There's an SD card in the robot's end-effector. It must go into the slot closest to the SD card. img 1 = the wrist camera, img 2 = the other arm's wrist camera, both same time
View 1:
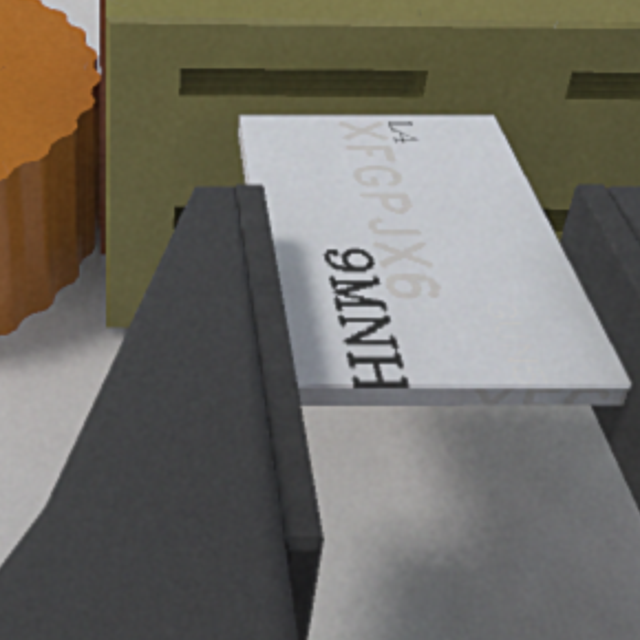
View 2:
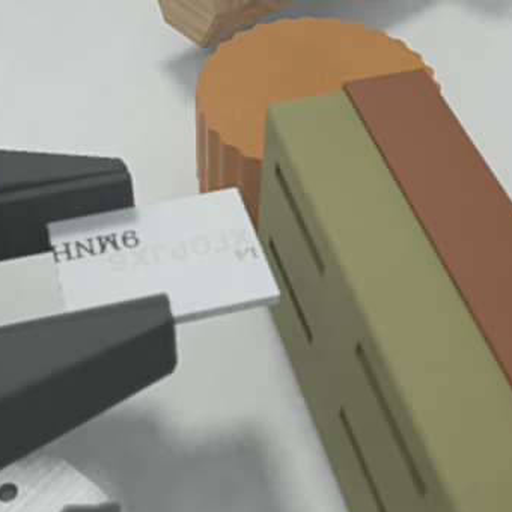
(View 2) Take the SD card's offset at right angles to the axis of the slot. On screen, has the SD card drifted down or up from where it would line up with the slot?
Down
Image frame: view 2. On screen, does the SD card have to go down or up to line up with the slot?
Up
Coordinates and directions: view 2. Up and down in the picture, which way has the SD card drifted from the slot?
Down
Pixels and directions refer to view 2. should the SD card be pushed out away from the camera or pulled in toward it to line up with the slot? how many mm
pushed out away from the camera, 3.9 mm
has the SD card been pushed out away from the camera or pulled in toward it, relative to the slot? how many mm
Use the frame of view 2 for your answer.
pulled in toward the camera, 3.9 mm
